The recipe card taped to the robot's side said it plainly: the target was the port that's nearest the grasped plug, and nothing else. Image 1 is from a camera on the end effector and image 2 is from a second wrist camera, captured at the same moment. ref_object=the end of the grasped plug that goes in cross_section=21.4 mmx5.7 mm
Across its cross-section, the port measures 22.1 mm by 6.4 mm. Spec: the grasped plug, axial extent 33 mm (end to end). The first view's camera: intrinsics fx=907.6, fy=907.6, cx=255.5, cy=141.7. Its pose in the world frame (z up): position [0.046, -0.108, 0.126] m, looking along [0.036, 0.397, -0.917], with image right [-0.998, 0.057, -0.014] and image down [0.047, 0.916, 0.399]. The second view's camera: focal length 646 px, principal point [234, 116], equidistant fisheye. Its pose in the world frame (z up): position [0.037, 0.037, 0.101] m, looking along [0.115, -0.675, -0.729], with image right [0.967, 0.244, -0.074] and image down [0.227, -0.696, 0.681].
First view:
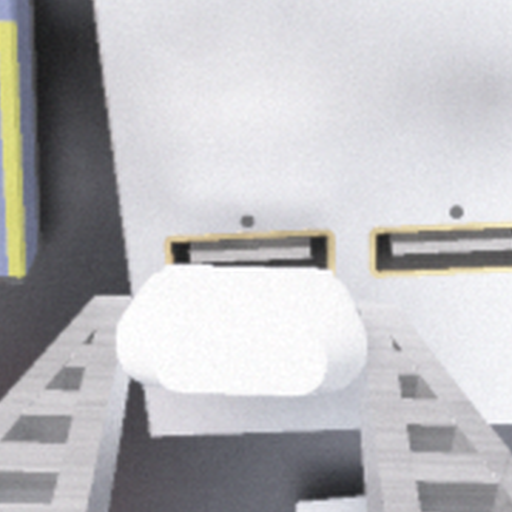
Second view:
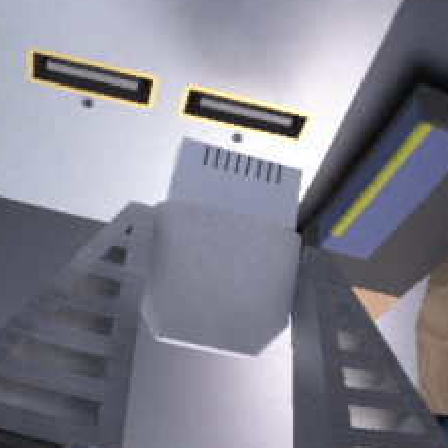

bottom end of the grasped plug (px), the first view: [248, 288]
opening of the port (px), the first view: [250, 258]
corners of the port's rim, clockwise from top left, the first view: [170, 241], [328, 234], [329, 274], [174, 280]
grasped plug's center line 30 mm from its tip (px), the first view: [240, 353]
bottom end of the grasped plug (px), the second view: [240, 158]
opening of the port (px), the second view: [245, 115]
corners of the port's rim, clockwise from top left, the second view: [189, 88], [309, 116], [298, 140], [183, 113]
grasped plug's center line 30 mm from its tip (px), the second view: [208, 331]
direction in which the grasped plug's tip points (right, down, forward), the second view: [0.17, -0.88, 0.45]
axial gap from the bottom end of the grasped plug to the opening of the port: 10 mm
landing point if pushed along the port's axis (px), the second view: [244, 119]
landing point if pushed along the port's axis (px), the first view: [249, 250]
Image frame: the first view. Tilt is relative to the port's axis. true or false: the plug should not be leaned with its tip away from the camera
true
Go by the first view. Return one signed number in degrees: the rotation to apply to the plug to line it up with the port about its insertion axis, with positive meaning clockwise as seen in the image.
-4
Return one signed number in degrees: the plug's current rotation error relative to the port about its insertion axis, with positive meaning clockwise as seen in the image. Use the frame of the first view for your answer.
4
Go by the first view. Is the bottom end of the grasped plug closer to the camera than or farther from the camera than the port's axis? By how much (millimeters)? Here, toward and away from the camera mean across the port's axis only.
closer, 1 mm
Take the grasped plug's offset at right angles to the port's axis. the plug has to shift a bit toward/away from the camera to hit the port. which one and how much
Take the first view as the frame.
away, 1 mm
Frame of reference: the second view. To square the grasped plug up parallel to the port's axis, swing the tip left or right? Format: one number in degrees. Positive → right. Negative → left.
-5
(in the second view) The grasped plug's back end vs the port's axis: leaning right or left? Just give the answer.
left
